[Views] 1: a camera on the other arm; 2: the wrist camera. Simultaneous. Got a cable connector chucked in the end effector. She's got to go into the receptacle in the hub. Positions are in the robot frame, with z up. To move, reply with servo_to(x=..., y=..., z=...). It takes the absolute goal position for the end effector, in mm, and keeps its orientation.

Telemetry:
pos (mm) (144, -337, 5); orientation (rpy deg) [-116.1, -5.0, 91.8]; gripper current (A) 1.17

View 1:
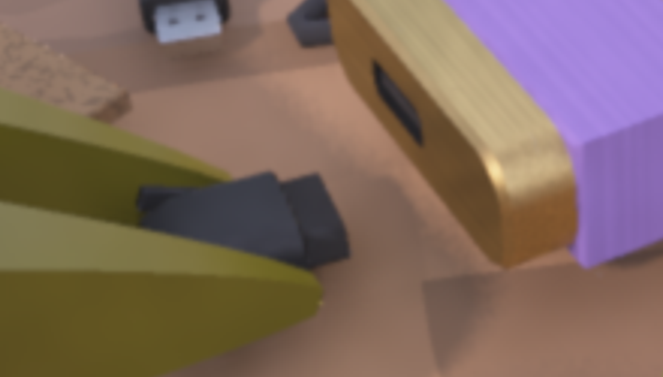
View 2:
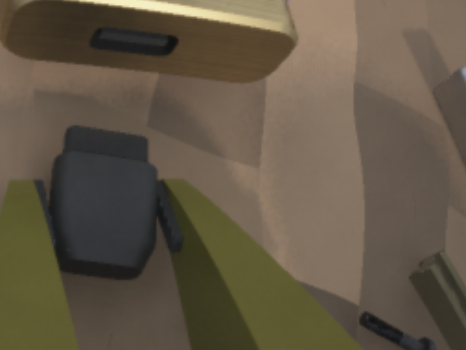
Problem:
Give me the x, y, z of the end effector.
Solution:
(144, -337, 5)
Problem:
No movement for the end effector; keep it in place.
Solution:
servo_to(x=144, y=-337, z=5)
